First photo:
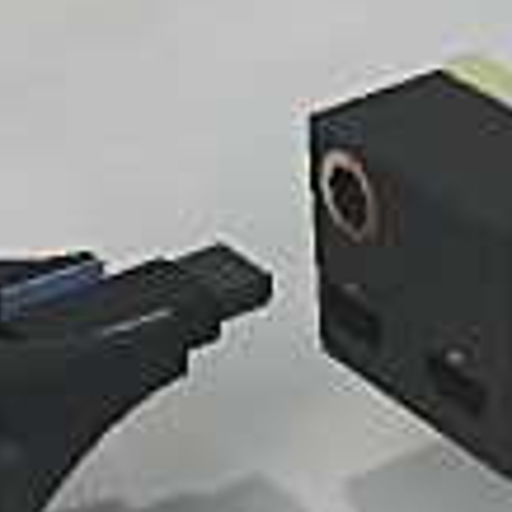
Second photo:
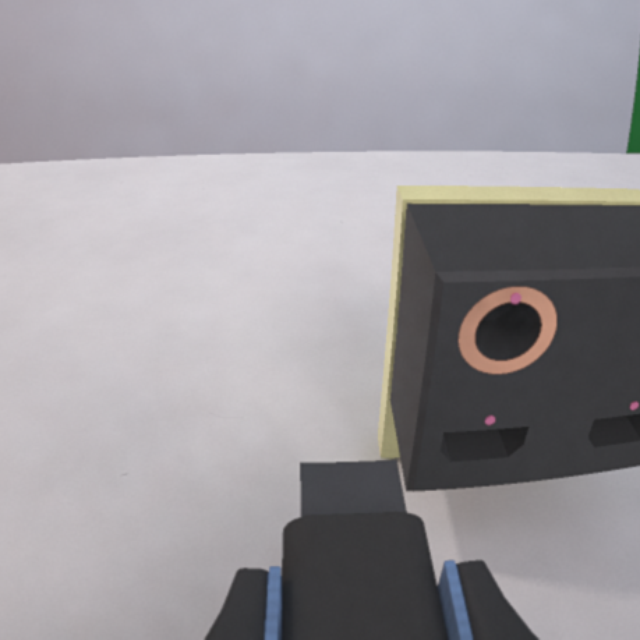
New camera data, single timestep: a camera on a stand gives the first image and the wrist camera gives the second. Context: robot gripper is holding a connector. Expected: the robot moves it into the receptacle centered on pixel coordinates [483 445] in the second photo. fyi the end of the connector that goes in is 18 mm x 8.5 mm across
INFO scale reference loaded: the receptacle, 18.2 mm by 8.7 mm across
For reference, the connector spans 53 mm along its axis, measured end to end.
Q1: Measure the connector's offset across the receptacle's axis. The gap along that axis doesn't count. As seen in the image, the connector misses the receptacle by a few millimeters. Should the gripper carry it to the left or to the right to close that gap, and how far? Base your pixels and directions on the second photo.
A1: To the right, 27 mm
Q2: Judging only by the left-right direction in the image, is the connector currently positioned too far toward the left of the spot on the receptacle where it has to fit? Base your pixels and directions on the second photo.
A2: Yes
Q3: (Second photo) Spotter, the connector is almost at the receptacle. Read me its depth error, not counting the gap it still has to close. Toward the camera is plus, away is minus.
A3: +7 mm
